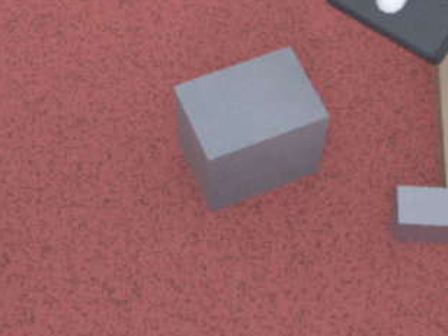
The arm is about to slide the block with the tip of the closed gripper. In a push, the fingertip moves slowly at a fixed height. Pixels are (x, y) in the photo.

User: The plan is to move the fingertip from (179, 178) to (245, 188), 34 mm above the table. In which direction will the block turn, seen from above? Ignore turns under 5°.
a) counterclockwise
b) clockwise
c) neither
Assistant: a
